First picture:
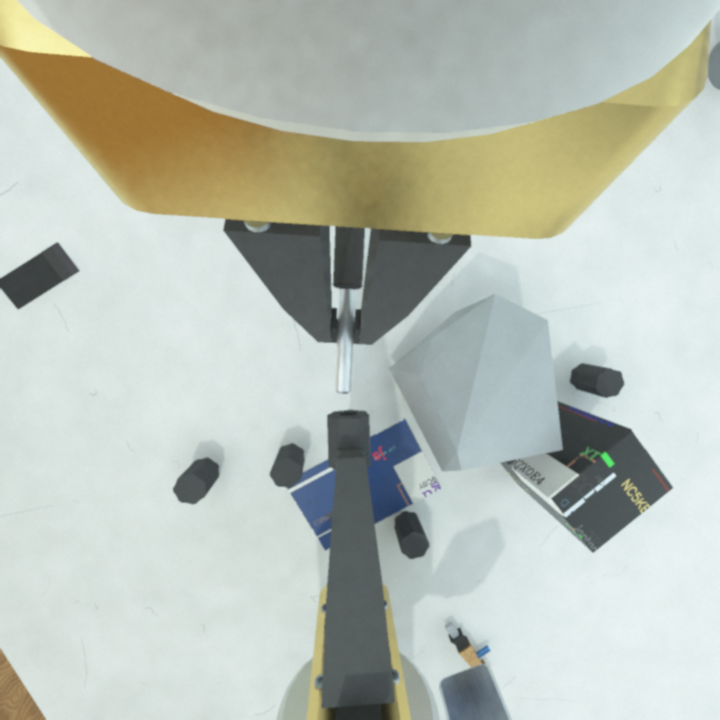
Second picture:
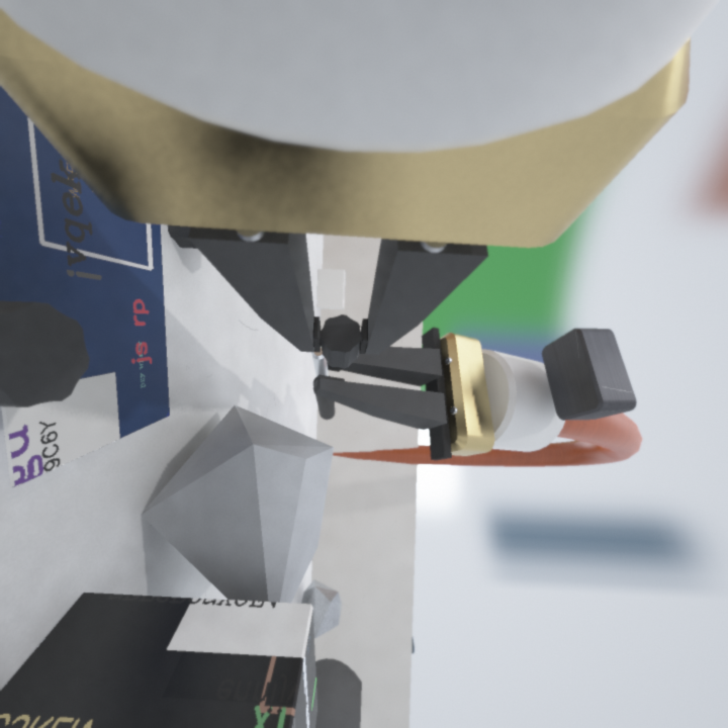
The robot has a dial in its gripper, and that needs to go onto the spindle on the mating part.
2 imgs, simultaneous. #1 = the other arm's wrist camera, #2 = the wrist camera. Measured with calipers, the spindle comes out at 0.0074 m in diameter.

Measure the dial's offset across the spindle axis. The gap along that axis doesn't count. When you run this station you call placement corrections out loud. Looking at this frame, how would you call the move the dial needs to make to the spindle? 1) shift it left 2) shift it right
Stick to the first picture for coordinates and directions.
1

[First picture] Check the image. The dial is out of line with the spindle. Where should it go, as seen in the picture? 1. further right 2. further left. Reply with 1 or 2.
2

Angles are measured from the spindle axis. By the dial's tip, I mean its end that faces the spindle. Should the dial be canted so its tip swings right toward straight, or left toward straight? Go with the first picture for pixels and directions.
Right

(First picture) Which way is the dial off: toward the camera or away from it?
Toward the camera, 11.0 mm.

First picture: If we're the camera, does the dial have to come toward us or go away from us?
away from us

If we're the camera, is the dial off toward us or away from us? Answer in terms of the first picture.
toward us
